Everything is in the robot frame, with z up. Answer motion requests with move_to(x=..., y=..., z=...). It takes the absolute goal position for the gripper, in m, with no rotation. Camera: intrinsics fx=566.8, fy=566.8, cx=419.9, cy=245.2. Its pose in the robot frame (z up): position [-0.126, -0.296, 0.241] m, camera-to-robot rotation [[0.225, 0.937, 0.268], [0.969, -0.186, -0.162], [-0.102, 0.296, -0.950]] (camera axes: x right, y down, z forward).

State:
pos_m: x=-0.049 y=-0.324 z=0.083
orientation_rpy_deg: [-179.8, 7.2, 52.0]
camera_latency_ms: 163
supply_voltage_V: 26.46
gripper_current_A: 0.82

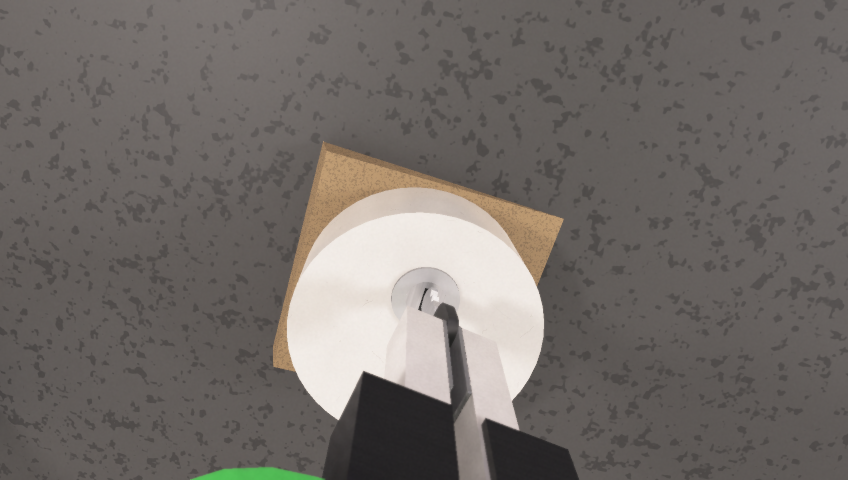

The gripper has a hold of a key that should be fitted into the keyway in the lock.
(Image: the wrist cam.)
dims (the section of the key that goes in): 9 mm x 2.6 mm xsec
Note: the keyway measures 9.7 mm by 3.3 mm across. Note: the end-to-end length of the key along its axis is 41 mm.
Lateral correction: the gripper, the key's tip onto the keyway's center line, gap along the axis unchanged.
move_to(x=-0.046, y=-0.326, z=0.083)
